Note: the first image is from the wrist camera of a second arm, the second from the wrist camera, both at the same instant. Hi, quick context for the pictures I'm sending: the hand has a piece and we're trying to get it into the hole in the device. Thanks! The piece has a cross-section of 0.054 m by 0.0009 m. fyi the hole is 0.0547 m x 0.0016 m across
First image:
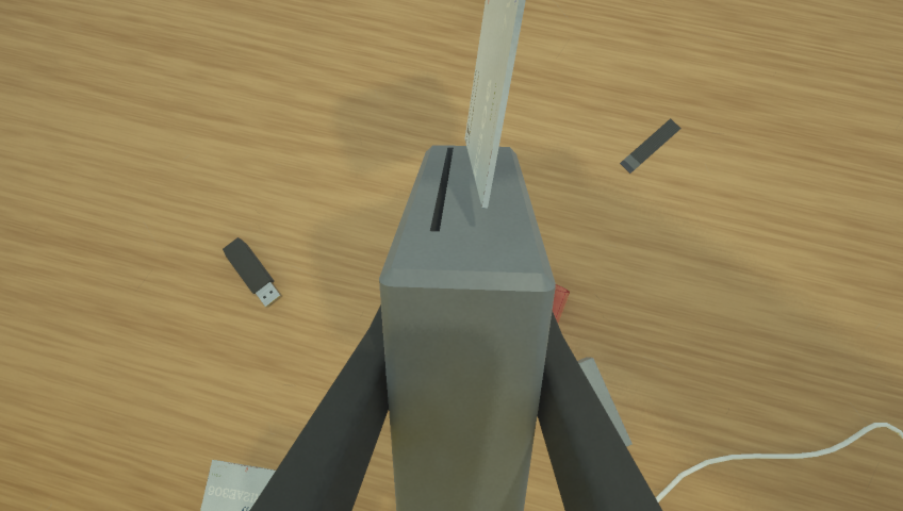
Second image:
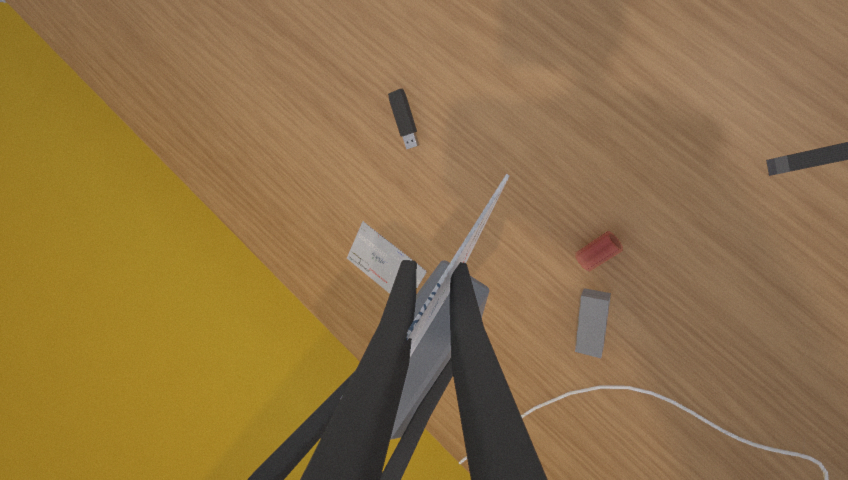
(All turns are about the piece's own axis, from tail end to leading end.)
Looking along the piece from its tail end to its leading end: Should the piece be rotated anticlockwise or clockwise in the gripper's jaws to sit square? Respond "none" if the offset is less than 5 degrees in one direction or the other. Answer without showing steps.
Anticlockwise

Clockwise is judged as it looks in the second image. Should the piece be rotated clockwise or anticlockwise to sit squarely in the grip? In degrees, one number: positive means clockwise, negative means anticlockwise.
-29

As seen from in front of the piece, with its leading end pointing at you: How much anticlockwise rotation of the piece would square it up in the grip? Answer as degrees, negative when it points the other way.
-29
